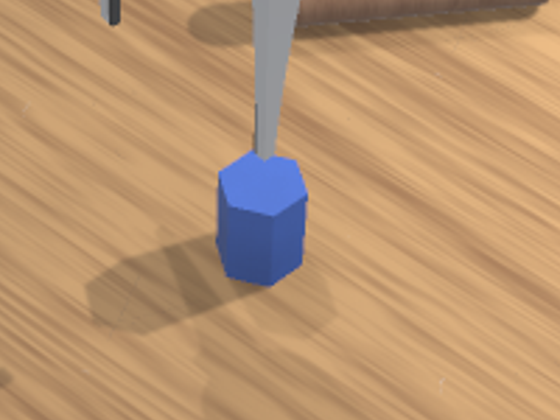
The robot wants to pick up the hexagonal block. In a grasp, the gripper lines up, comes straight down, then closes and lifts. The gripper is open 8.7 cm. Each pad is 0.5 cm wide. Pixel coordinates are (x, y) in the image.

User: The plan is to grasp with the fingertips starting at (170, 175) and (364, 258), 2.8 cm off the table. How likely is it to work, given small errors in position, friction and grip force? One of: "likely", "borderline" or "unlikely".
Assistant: likely
